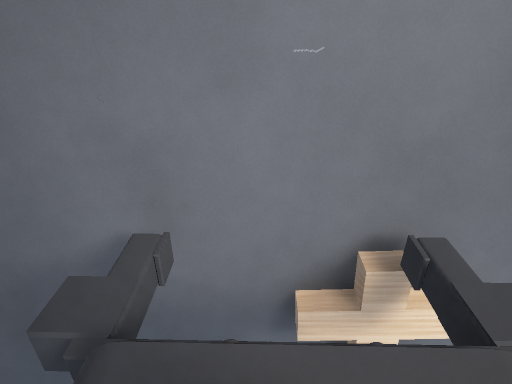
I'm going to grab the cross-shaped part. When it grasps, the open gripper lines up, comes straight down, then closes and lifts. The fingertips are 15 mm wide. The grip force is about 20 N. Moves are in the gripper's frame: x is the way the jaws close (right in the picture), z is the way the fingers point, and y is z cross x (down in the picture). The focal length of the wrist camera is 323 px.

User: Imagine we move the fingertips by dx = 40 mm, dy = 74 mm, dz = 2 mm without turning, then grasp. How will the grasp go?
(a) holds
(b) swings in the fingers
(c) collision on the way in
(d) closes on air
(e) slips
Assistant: a

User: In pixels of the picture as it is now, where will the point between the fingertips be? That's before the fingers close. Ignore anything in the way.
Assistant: (360, 364)

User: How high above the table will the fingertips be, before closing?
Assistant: 8 mm

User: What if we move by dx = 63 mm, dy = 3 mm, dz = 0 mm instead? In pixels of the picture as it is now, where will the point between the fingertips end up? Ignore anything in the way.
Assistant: (445, 256)

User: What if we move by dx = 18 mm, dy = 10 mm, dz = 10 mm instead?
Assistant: (325, 253)

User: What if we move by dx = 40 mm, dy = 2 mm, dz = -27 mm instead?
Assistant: (414, 307)
